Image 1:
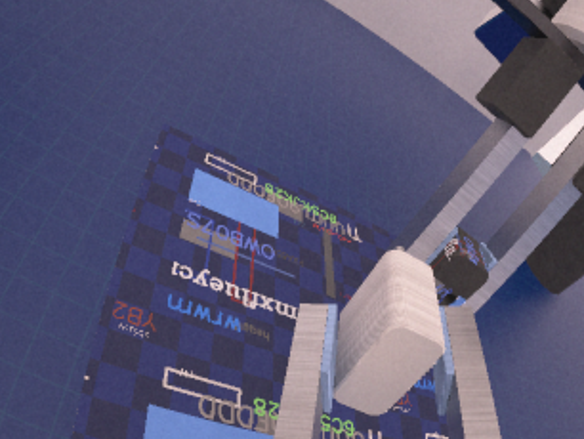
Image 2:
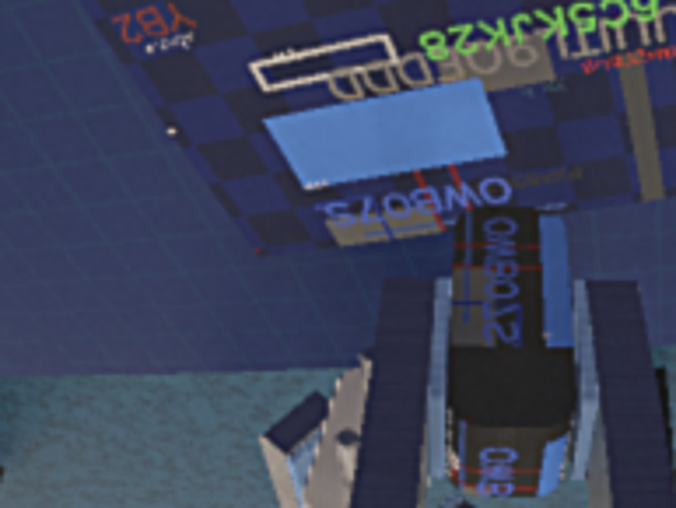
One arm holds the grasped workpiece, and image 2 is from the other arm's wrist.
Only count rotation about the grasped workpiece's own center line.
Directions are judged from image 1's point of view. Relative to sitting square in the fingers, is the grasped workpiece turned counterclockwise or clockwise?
clockwise
